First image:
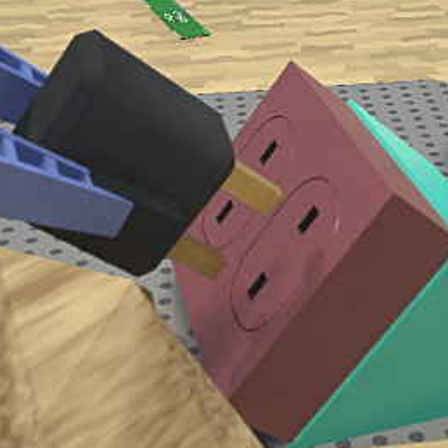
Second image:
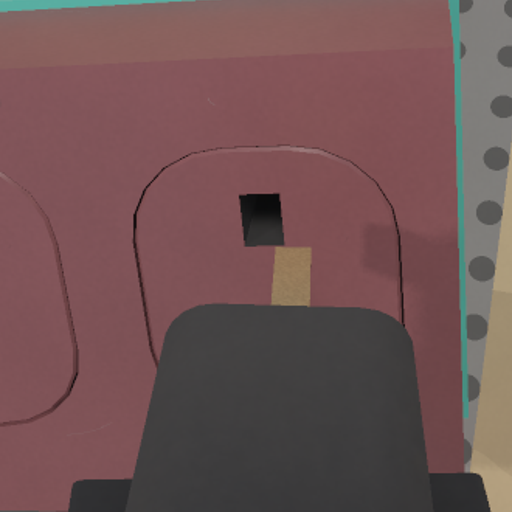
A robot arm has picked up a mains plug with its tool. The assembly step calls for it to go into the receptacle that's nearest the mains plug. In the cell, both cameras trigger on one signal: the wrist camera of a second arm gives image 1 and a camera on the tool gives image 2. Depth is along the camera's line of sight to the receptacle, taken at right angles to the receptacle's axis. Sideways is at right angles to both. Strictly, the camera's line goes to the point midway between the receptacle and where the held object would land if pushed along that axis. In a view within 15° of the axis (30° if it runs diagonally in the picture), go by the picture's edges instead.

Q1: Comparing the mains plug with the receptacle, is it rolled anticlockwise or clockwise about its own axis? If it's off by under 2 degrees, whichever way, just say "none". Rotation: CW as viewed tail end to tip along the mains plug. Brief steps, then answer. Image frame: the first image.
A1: Across its tip, its midline runs from (213, 277) to (283, 193)
Matched to the receptacle, that would run from (214, 280) to (281, 190)
So it's rolled about 5° clockwise
Answer: clockwise

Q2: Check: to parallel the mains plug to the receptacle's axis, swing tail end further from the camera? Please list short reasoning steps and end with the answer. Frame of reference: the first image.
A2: Tip at (247, 236)
50 mm back along its center line: (60, 128)
If it were straight, that would be at (59, 122)
The difference has a component of 3.4 px nearer to the camera
At about 1.11 px/mm, that's 3.4 / 1.11 = 3.1 mm
Its tail end leans asin(3.1 / 50) = 4° that way, so its tip points further from the camera
Answer: yes

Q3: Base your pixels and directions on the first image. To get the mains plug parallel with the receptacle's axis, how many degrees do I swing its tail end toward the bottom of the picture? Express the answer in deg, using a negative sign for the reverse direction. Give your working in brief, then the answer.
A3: Tip at (247, 236)
50 mm back along its center line: (60, 128)
If it were straight, that would be at (59, 122)
The difference has a component of 4.4 px toward the bottom of the picture
At about 4.78 px/mm, that's 4.4 / 4.78 = 0.9 mm
Its tail end leans asin(0.9 / 50) = 1° that way, so its tip points toward the top of the picture
Answer: -1

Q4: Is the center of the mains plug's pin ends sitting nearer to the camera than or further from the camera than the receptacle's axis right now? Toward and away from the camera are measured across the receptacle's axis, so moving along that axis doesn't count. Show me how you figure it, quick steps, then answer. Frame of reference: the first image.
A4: The first image: tip at (247, 236), receptacle at (282, 253)
The second image: tip at (292, 349), receptacle at (269, 295)
Let g be the gap along the axis, d the offset away from the first image's camera, and s the offset downward in the first image
s ≈ 0.8 mm
In the first image it looks 9.4 mm out along the axis: 0.89 g + 0.45 d = 9.4
In the second image it looks 3.9 mm across the axis (right is positive): -0.86 d + 0.51 s = 3.9
Solving: g = 12.6 mm, d = -4.1 mm
Answer: nearer
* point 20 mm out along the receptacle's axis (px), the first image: (218, 215)
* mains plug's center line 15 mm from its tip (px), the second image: (288, 431)
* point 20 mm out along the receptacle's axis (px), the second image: (250, 390)
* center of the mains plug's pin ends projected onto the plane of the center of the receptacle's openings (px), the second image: (301, 292)
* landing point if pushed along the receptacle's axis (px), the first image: (286, 260)
